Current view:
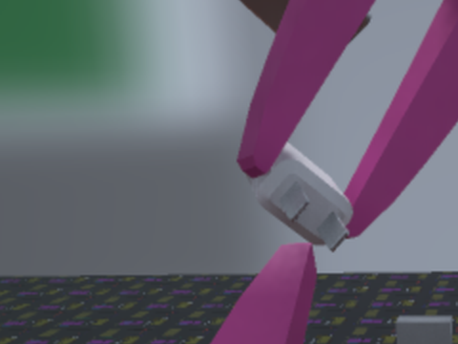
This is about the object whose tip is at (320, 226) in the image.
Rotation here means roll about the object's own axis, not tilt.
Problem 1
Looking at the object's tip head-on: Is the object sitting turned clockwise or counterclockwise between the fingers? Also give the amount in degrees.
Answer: 0.0°
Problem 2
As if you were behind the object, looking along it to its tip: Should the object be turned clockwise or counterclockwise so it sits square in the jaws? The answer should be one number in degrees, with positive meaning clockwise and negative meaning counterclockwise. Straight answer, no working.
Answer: 0.0
